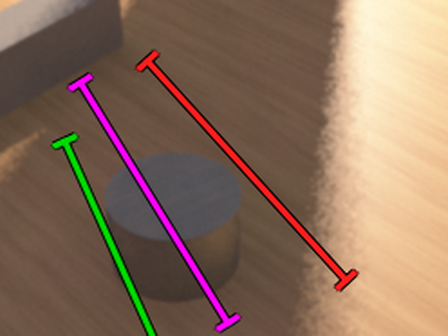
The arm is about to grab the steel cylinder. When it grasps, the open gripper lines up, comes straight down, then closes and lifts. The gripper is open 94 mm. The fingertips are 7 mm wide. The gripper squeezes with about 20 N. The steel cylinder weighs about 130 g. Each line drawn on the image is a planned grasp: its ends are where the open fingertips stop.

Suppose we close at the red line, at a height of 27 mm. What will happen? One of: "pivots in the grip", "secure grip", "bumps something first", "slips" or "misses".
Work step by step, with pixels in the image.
Open fingertips: [147, 61] and [346, 280]
Way in: clear.
Between the pads: nothing. They close 7 mm short of it.
Answer: misses
